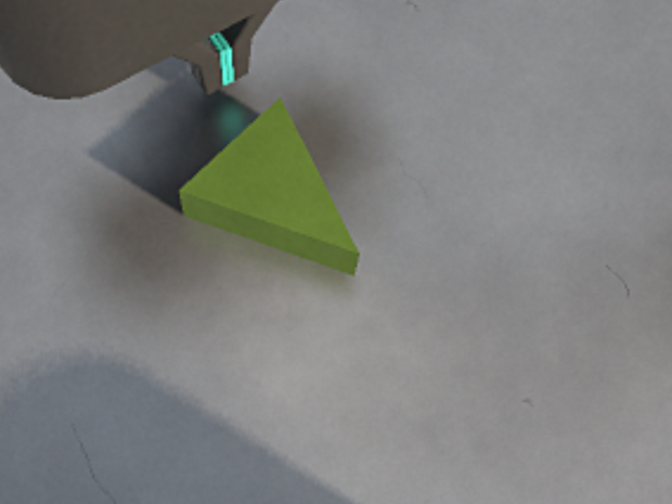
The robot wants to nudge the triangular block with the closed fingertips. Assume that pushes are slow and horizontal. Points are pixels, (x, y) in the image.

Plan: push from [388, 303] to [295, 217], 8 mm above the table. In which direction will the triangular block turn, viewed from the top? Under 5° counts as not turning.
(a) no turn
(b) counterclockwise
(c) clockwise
a
